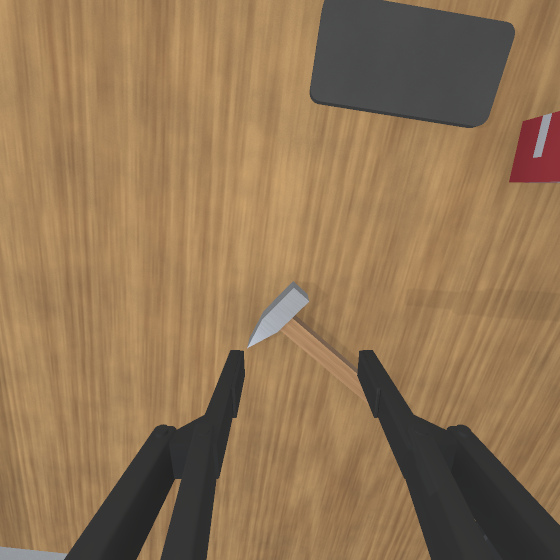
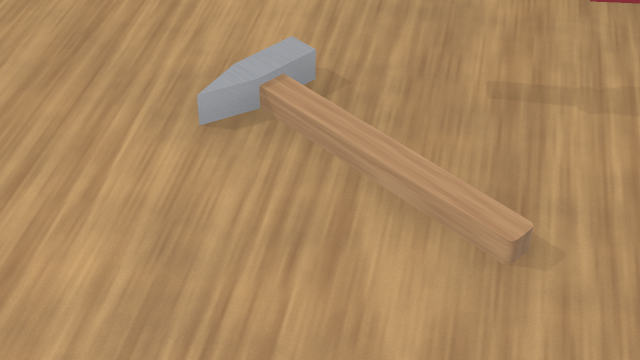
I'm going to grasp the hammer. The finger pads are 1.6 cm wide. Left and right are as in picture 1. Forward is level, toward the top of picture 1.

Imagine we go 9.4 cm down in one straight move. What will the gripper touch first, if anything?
Nothing
